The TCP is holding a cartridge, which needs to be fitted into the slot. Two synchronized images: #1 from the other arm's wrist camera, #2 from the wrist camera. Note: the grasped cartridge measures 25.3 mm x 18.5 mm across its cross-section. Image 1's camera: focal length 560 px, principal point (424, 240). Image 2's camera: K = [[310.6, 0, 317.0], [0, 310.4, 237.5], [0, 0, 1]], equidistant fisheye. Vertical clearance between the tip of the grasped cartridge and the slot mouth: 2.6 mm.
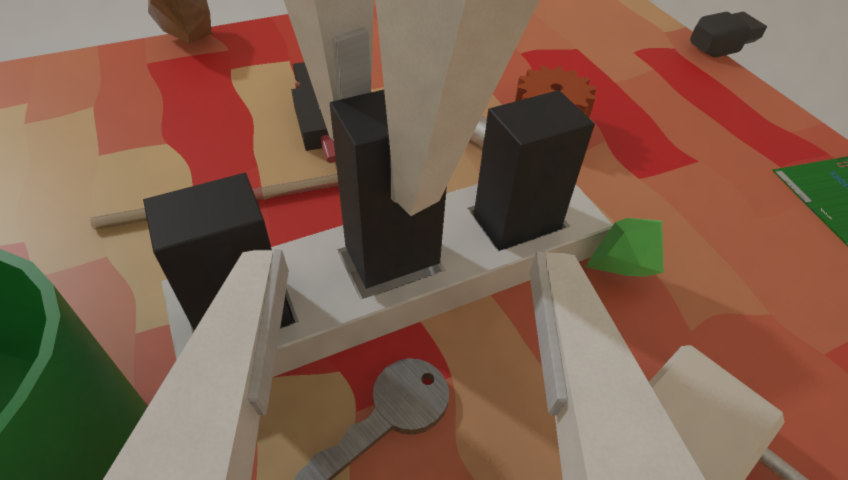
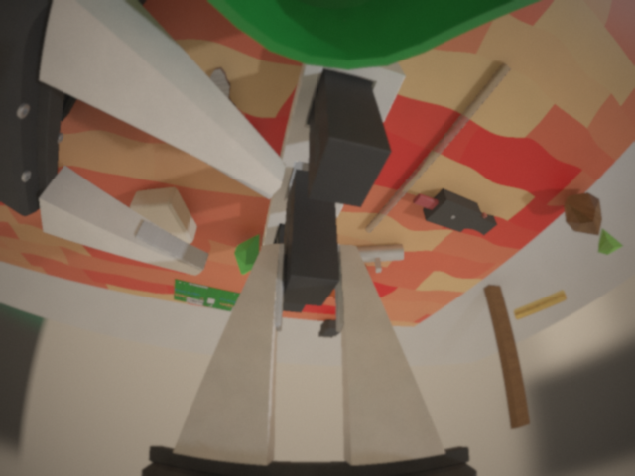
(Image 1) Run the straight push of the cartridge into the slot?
Yes. It's lined up and straight, so slide it straight in.
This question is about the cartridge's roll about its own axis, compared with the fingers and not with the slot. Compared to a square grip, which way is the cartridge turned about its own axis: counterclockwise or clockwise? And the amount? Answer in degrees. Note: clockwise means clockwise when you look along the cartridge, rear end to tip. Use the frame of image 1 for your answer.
13° clockwise
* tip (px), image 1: (392, 255)
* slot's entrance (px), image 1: (390, 259)
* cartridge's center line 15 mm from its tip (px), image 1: (391, 224)
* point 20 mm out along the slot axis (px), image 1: (389, 217)
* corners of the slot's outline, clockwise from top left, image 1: (340, 250), (415, 226), (442, 269), (362, 297)
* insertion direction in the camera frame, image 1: [-0.03, 0.66, 0.75]
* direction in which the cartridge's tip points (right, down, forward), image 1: [-0.03, 0.66, 0.75]
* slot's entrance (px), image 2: (310, 185)
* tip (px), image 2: (309, 189)
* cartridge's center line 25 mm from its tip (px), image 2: (308, 229)
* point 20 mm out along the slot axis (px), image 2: (310, 216)
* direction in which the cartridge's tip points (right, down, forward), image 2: [-0.01, -0.82, 0.58]
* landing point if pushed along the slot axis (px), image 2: (309, 185)
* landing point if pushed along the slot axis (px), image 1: (392, 260)
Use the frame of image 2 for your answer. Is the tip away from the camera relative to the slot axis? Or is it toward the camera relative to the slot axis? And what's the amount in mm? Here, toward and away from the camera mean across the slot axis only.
0 mm
